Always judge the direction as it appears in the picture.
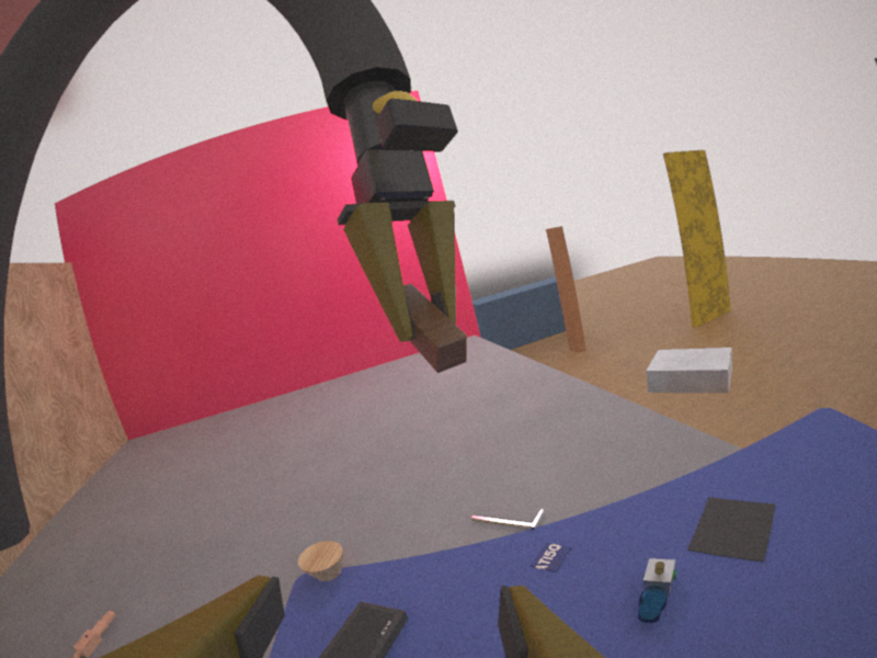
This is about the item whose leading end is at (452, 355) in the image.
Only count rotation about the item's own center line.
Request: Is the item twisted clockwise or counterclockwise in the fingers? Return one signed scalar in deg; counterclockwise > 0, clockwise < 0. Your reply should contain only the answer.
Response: 10
